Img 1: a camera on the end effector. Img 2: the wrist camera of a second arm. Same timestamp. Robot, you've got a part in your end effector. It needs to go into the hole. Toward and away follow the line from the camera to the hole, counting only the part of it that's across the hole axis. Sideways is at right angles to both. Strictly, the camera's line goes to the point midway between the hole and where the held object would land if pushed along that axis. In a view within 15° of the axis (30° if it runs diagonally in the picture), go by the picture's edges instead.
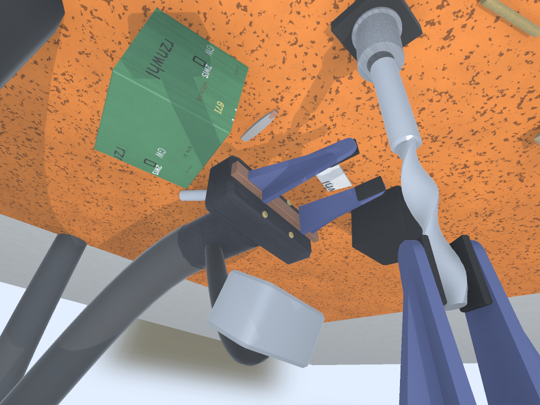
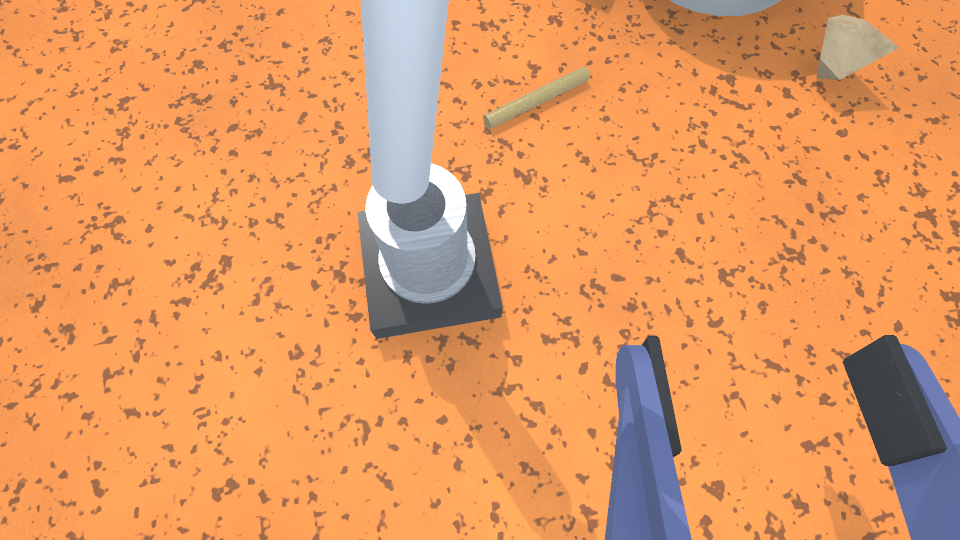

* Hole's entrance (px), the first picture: x=380, y=63
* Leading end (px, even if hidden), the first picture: x=382, y=66
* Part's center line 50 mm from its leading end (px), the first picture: x=407, y=149
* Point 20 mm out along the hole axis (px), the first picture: x=383, y=88
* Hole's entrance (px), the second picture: x=415, y=204
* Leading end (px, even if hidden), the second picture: x=400, y=182
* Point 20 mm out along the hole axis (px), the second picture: x=404, y=152
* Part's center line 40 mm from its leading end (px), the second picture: x=404, y=17
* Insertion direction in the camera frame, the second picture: [0.00, 0.36, 0.93]
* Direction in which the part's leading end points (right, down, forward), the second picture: [-0.14, 0.42, 0.90]
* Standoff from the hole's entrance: 7.0 mm
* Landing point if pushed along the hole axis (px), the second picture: x=404, y=199
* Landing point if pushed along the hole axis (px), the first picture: x=381, y=58
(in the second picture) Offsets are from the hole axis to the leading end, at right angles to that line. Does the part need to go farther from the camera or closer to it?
Closer to the camera, by 2.0 mm.
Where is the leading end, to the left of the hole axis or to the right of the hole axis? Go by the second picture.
Left
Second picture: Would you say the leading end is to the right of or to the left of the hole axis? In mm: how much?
Left, 2.1 mm
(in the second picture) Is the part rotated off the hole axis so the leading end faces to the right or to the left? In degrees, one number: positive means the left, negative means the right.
+8.7
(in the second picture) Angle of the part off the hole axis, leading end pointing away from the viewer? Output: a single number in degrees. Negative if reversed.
-1.5
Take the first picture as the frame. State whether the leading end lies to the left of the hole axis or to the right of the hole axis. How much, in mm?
Right, 0.8 mm
